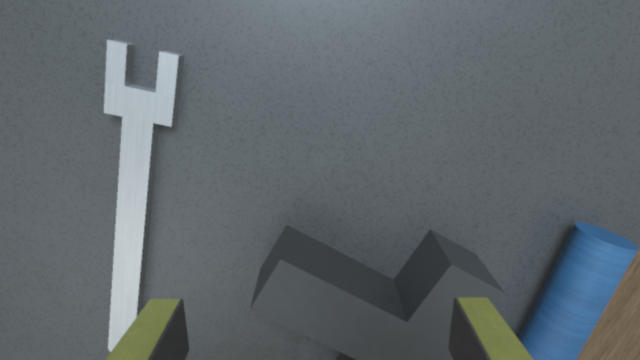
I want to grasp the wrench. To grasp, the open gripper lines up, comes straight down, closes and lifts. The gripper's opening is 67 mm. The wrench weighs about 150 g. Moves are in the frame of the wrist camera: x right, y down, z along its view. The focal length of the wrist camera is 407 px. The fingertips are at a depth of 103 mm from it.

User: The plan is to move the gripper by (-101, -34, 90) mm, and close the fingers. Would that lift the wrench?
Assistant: Yes.

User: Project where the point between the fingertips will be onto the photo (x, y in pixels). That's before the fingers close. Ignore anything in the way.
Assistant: (105, 184)

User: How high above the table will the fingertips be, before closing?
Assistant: 3 mm

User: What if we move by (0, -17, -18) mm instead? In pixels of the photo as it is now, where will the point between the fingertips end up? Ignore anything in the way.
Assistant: (318, 270)

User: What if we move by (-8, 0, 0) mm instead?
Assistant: (287, 324)

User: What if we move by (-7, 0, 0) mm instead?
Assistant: (290, 324)

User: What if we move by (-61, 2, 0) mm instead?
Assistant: (77, 332)
